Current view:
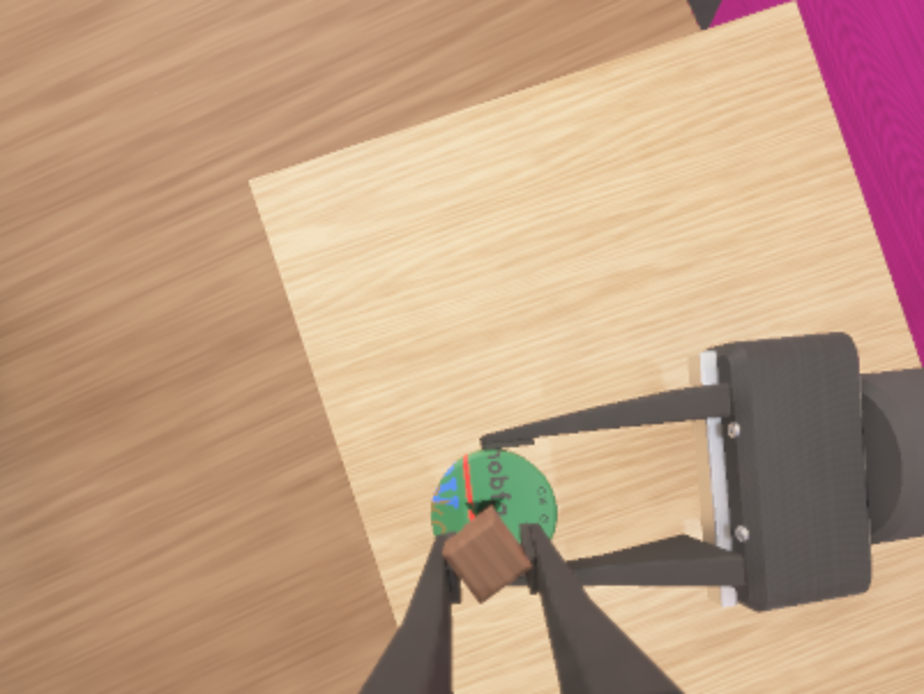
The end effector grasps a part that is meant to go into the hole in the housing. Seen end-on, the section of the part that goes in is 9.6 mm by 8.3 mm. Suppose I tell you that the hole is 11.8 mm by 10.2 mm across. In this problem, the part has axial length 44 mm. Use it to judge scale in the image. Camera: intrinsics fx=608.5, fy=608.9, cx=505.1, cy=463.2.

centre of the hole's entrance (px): (484, 511)
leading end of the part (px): (484, 523)
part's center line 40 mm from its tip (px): (487, 557)
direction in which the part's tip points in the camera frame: [-0.05, -0.07, 1.00]
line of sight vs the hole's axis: 9°

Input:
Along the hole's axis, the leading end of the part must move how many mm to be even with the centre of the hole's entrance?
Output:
Unclear when looking along the axis: roughly 12 to 31 mm. A side view would settle it.
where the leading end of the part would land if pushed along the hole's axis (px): (483, 511)
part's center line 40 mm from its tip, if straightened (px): (487, 557)

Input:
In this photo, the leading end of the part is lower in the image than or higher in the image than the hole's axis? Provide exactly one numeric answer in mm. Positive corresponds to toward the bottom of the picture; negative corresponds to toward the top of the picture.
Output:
-0.1

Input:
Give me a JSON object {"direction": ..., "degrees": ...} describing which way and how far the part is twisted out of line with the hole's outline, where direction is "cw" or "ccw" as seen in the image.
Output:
{"direction": "ccw", "degrees": 30}

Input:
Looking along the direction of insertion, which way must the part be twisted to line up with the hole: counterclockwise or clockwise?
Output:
clockwise

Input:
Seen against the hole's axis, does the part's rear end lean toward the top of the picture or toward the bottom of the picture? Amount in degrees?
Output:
0°

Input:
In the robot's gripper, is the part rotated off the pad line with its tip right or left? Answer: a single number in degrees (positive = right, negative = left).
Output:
0
